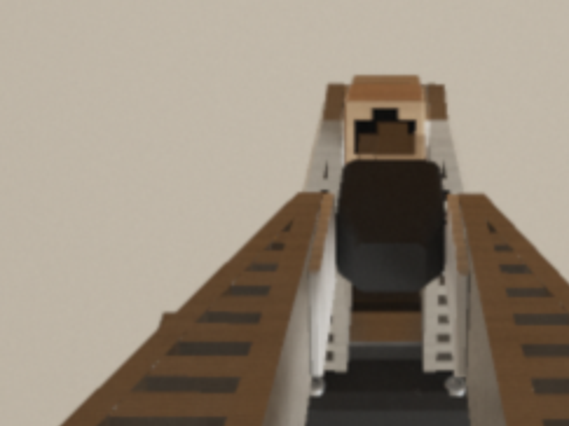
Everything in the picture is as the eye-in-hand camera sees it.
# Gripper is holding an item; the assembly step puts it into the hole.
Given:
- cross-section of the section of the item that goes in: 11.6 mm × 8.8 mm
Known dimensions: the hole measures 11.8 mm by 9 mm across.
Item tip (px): (392, 151)
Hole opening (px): (384, 137)
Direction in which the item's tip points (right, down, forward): [0.00, -0.31, 0.95]
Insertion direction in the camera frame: [-0.01, -0.12, 0.99]
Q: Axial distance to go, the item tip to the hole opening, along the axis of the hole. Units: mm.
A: Unclear when looking along the axis: about 5 to 22 mm. A side view would help.
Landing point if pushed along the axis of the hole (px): (392, 137)
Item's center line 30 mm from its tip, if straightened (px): (392, 207)
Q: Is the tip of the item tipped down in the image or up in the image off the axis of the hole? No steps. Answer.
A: Up
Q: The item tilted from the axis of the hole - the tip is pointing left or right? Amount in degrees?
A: Right, 1°
